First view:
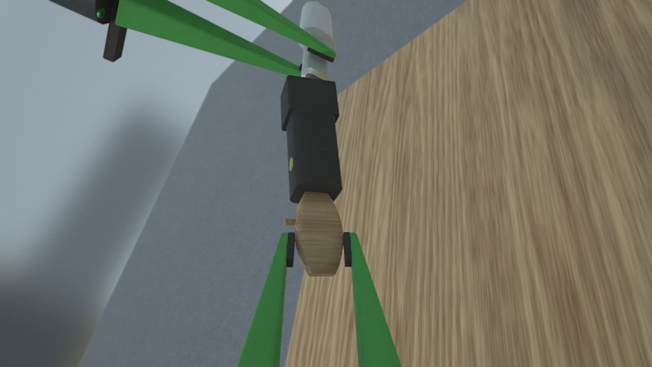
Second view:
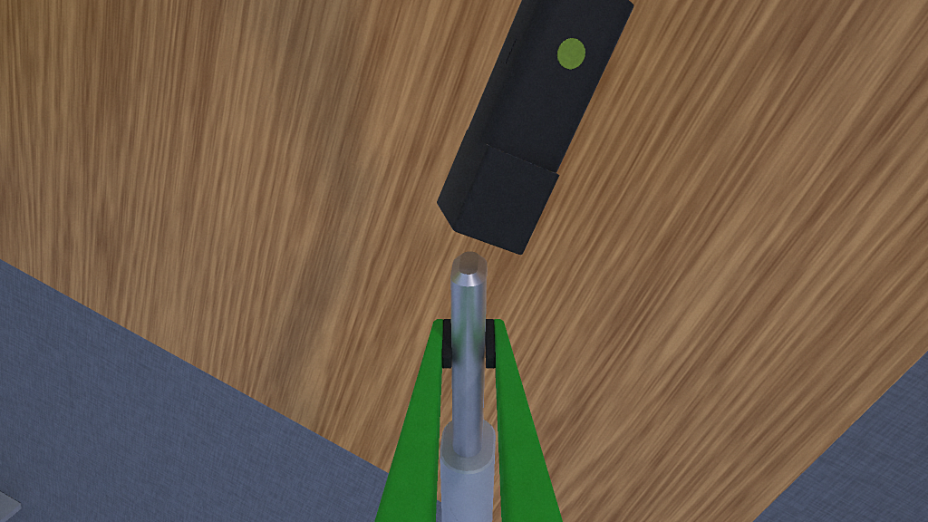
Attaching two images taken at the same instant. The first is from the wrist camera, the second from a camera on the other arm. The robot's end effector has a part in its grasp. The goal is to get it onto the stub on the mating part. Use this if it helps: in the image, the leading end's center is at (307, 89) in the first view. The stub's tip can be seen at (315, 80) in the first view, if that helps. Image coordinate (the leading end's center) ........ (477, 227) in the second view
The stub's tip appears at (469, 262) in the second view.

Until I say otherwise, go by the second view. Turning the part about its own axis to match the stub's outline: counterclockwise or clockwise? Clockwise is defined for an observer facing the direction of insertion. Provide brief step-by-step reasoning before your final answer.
Across its leading end, its midline runs from (443, 215) to (509, 239)
Matched to the stub, that would run from (442, 213) to (510, 242)
So it's rolled about 14° counterclockwise
Answer: clockwise

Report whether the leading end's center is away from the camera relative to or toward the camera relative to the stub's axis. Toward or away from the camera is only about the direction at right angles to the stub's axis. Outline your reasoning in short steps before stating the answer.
The second view: leading end at (477, 227), stub at (469, 262)
The first view: leading end at (307, 89), stub at (315, 80)
Let g be the gap along the axis, d the offset away from the second view's camera, and s the offset to the right in the second view
s ≈ 1.7 mm
In the second view it looks 7.7 mm out along the axis: 0.85 g + 0.53 d = 7.7
In the first view it looks -3.4 mm across the axis (right is positive): 0.92 d - 0.4 s = -3.4
Solving: g = 10.9 mm, d = -3.0 mm
Answer: toward

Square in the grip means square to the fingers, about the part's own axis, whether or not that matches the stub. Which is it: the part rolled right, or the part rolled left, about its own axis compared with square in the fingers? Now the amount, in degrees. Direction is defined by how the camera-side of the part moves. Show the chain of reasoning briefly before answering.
Across its leading end, its midline runs from (443, 215) to (509, 239)
Square in the fingers, that would run from (446, 219) to (505, 236)
So it's rolled about 16° left
Answer: left, 16 degrees

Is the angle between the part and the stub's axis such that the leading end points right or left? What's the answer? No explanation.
left

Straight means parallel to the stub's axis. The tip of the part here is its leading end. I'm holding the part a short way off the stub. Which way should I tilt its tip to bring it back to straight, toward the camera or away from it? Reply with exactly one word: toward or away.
away

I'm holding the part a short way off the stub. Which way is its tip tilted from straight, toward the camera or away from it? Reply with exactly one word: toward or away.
toward
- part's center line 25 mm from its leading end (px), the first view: (311, 135)
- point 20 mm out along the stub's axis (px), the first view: (314, 97)
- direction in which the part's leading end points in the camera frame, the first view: [-0.09, -0.88, 0.46]
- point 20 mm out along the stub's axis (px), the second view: (469, 185)
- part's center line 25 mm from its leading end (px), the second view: (523, 122)
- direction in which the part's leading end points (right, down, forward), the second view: [-0.39, 0.88, 0.25]
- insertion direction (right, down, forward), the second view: [0.00, 0.85, 0.53]
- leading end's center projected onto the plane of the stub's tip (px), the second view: (476, 269)
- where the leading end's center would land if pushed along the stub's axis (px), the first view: (308, 80)
